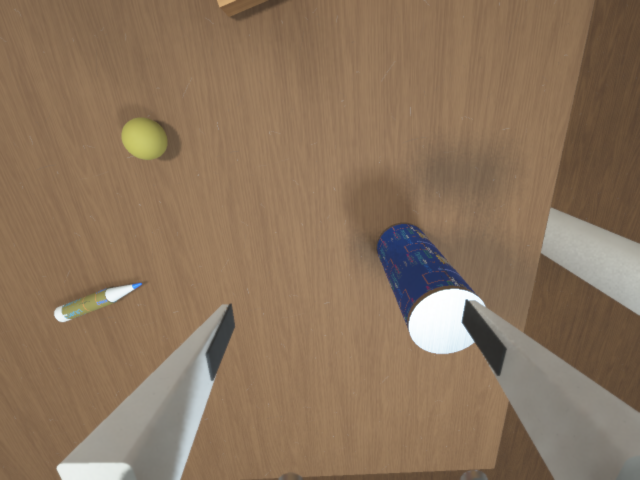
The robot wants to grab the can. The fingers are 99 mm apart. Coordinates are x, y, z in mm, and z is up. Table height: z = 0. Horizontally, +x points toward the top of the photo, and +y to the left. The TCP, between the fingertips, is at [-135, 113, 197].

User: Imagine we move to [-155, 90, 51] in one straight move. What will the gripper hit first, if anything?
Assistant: The can

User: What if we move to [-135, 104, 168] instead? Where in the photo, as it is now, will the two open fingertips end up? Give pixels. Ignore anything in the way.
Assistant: [265, 281] and [456, 277]

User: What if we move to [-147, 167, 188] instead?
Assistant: [129, 325] and [336, 321]

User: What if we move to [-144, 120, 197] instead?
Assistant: [221, 333] and [444, 329]

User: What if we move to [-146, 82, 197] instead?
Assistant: [305, 336] and [527, 333]
